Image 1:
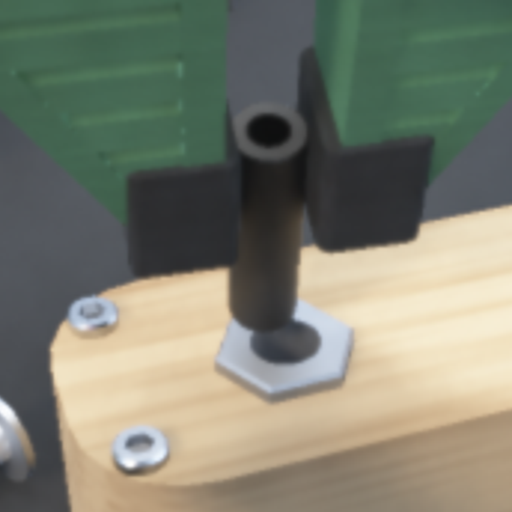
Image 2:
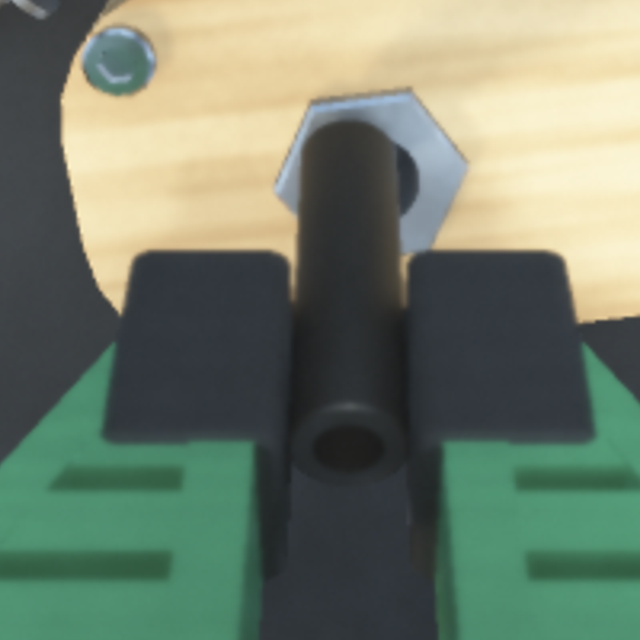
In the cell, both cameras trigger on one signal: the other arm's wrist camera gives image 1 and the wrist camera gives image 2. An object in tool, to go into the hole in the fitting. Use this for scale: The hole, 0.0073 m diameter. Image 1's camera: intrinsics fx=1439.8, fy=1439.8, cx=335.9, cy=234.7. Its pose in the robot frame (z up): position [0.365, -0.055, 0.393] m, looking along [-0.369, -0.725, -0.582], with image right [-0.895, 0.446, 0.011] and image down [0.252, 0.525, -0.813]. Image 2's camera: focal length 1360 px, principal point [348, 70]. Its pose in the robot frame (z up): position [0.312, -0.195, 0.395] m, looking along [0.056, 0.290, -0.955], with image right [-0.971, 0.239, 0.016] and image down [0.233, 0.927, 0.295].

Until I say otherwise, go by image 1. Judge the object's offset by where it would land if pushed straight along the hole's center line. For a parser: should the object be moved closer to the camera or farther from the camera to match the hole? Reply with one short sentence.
It should be moved closer to the camera.

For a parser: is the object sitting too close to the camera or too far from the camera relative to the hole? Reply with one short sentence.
It is too far from the camera.

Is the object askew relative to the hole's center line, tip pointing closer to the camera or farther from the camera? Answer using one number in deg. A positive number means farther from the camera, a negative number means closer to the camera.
+17

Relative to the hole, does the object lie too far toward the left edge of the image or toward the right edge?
It lies too far toward the left edge.

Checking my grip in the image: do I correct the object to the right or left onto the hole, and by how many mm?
Right, 2.3 mm

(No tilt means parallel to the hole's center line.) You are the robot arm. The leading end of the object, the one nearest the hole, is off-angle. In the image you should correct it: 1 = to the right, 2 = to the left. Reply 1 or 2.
1

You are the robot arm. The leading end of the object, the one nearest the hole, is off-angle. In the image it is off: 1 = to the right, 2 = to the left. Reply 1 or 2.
2

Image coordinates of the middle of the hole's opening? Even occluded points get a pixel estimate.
[285, 341]

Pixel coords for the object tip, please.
[262, 303]

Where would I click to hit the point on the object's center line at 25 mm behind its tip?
[268, 141]

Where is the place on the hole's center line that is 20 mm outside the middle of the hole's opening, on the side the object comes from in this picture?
[283, 175]

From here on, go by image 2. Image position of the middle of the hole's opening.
[371, 182]

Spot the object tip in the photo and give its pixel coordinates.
[348, 158]

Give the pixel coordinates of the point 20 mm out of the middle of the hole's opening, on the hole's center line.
[382, 304]

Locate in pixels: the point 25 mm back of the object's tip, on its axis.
[348, 428]

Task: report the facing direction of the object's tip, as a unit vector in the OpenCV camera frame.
[0.00, -0.57, 0.82]

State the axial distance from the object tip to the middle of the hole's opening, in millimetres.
2.8 mm

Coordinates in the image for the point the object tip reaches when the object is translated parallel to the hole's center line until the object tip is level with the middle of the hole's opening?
[348, 145]

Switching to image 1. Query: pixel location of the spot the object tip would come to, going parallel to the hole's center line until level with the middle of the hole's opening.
[263, 325]
